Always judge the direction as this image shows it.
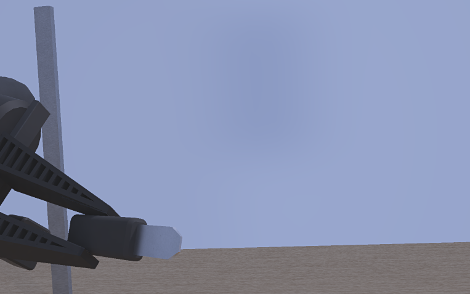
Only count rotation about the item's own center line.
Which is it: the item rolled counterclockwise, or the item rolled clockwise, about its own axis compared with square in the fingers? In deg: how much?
counterclockwise, 24°
